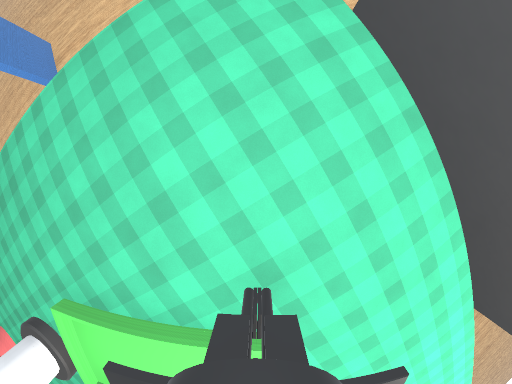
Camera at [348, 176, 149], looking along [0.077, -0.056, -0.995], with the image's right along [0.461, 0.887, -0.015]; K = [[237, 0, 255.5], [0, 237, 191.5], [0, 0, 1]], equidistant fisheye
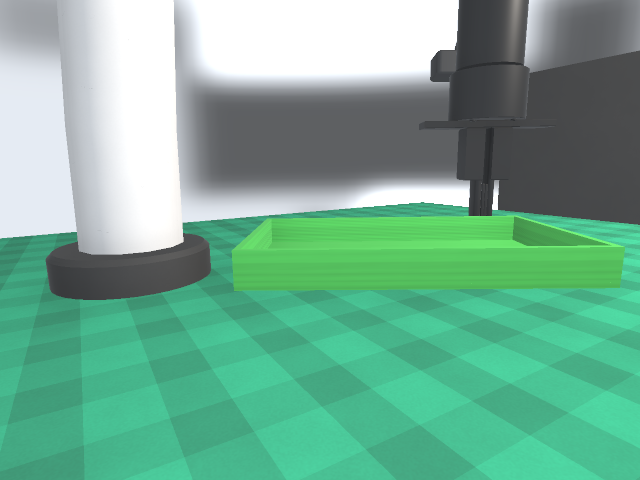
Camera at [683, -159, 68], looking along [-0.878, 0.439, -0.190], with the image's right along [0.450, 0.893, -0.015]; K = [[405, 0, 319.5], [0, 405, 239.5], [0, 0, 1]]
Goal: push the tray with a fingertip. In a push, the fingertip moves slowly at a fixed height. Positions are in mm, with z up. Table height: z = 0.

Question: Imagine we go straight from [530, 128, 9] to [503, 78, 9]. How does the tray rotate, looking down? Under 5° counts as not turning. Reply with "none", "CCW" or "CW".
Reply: none
